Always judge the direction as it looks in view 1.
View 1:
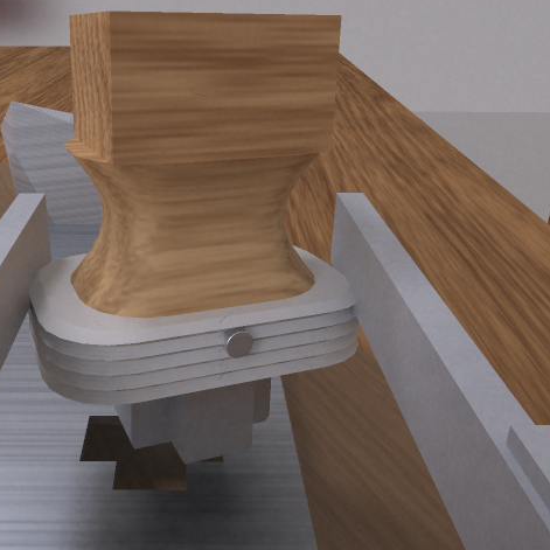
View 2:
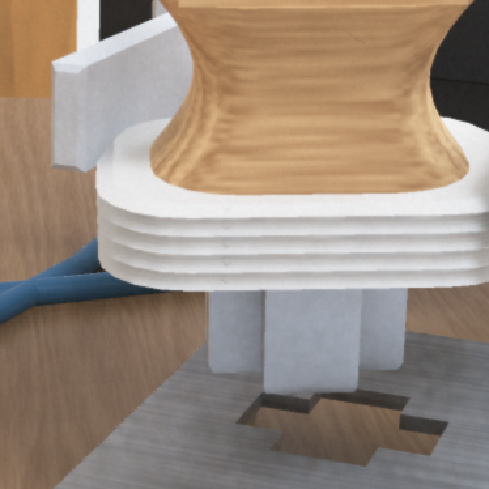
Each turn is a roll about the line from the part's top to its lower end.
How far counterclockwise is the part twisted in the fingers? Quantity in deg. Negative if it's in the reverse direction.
21
